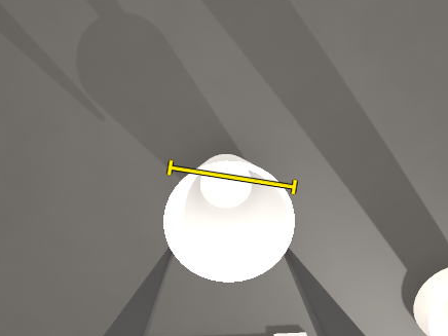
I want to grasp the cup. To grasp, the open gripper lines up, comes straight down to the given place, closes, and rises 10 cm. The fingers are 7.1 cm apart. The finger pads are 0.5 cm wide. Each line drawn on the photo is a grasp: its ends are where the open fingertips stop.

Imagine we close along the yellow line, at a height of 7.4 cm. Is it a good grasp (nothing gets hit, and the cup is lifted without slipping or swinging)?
No
